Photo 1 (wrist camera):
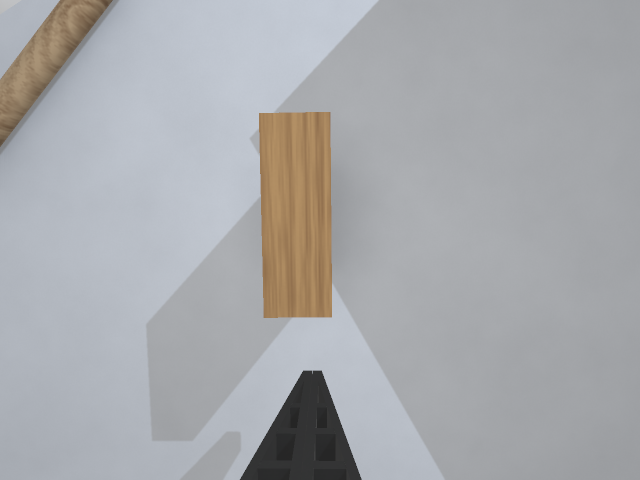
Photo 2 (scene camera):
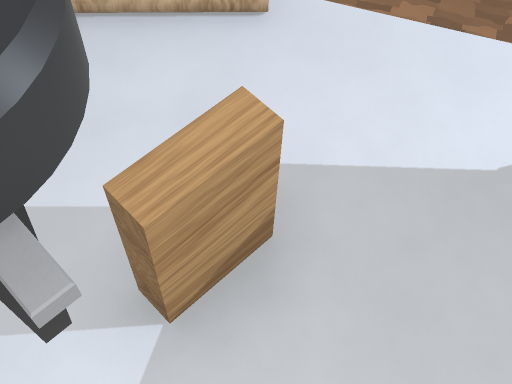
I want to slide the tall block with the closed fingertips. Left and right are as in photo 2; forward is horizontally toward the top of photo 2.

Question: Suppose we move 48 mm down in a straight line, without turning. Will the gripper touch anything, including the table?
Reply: No
